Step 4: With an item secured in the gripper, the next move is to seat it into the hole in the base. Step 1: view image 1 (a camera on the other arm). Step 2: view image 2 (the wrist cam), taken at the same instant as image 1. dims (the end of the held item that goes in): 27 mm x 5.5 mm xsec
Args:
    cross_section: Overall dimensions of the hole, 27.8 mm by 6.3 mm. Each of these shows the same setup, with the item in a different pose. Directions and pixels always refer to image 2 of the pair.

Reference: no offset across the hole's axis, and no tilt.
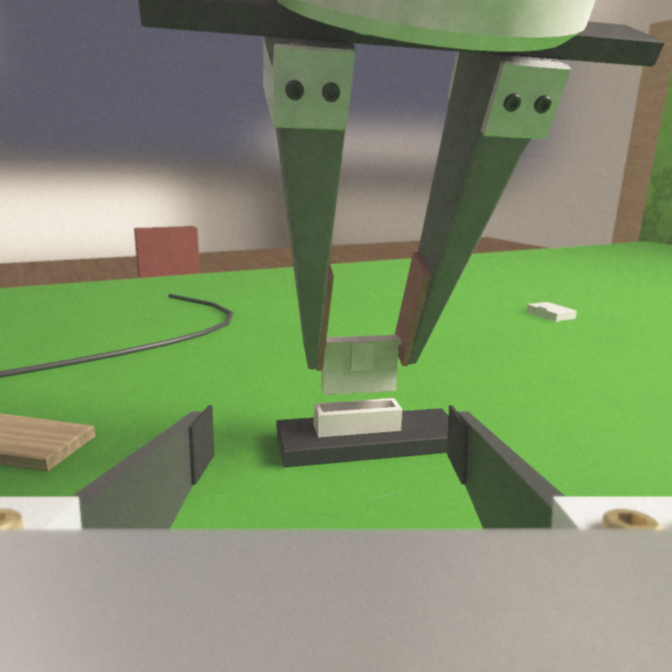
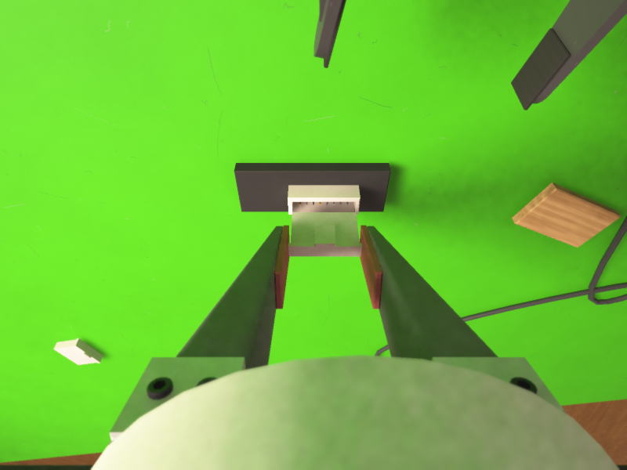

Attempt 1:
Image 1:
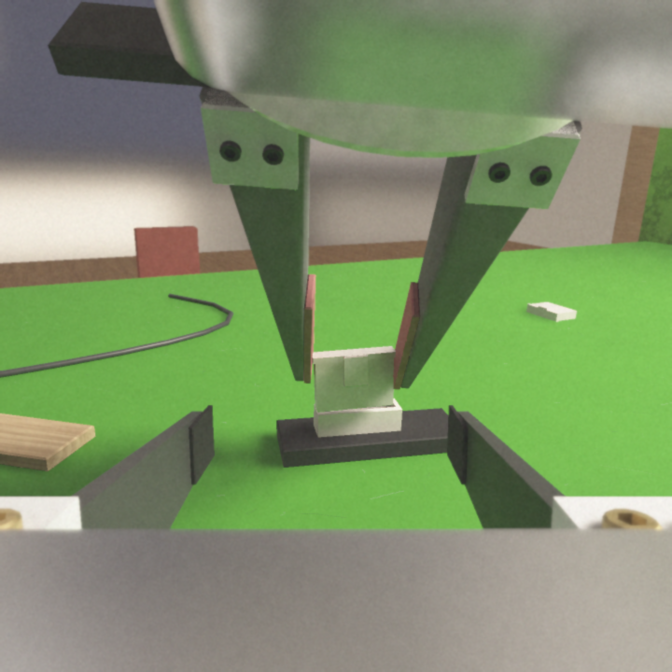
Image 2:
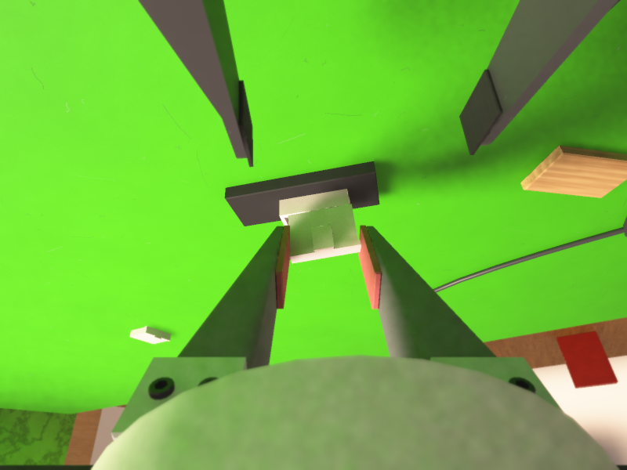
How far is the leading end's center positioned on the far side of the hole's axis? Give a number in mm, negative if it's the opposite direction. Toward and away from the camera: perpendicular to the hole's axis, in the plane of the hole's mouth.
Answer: -9.1

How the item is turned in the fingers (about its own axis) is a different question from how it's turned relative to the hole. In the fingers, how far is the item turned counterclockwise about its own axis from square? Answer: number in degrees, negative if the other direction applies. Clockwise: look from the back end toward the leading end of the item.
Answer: 11

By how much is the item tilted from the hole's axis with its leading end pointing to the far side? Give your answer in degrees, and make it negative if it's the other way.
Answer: 0
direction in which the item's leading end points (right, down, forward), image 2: [-0.09, -0.85, 0.52]

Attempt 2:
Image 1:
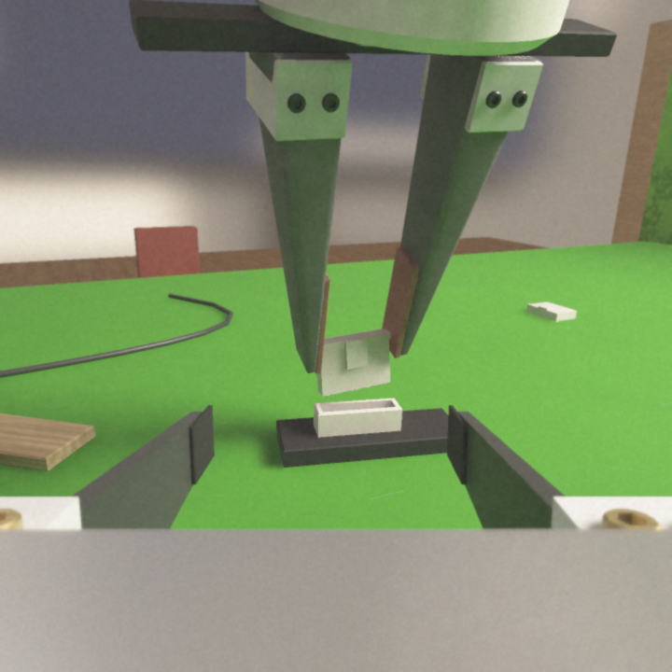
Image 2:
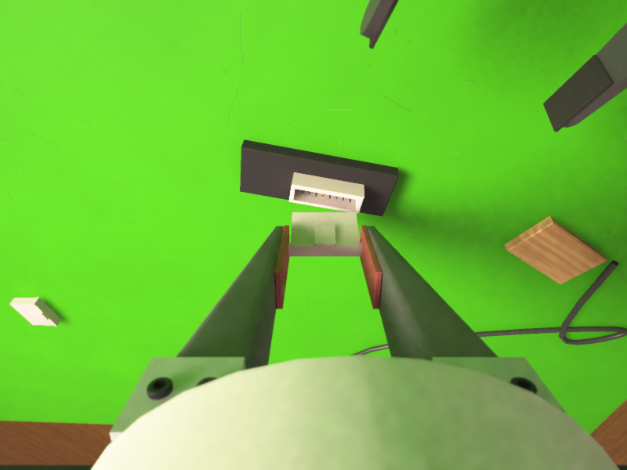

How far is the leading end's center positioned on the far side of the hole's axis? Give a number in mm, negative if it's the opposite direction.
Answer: 4.7

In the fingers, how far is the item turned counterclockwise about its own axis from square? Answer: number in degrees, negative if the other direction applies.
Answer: 0

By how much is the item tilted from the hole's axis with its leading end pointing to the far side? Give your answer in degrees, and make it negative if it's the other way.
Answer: -1
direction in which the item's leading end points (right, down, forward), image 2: [0.00, -0.72, 0.69]

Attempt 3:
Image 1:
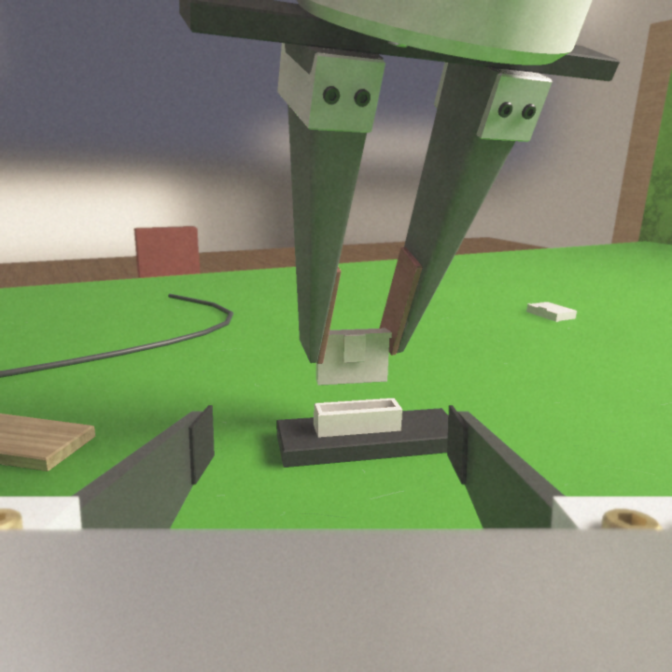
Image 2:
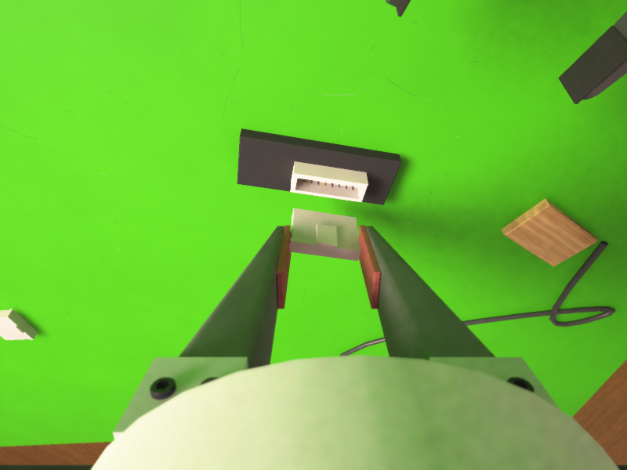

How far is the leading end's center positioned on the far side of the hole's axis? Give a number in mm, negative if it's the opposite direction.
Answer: 10.9

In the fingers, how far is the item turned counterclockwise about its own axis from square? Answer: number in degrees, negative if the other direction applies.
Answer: -12

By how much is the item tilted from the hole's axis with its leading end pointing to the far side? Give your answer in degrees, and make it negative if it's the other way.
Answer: 0
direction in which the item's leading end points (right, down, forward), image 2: [0.00, -0.71, 0.71]
